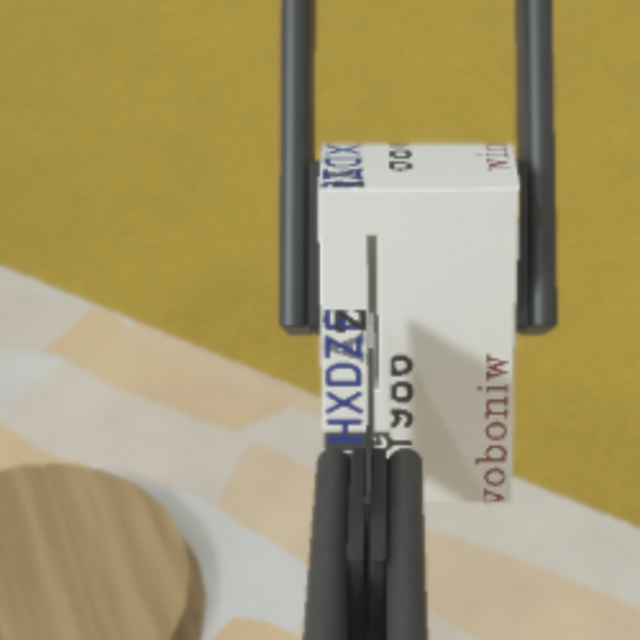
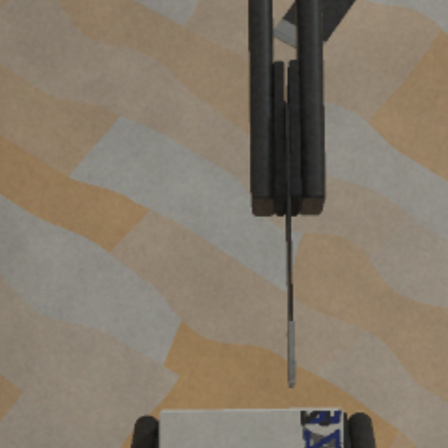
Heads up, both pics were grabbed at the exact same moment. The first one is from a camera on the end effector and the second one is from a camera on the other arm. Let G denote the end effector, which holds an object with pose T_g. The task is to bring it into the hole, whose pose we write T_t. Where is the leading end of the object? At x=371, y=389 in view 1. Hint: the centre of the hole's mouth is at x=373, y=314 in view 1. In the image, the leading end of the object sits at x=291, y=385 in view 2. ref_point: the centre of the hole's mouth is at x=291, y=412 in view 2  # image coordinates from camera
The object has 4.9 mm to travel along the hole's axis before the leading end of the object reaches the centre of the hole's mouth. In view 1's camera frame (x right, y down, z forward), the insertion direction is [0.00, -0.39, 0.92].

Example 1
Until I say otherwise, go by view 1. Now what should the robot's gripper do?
Move the object 9.2 mm closer to the camera. Then slide it straight in.
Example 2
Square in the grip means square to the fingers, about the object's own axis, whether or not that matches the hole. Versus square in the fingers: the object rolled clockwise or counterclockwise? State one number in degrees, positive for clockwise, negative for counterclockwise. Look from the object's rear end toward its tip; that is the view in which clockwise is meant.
0.0
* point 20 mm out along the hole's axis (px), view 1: x=371, y=386
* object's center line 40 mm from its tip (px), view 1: x=369, y=557
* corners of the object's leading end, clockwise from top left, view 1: x=367, y=314, x=374, y=314, x=375, y=462, x=368, y=462
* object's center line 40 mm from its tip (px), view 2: x=286, y=158
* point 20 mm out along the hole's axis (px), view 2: x=289, y=291
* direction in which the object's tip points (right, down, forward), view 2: [0.02, 0.99, -0.14]
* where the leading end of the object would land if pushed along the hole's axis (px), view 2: x=292, y=413
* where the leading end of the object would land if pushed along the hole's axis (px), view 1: x=371, y=372
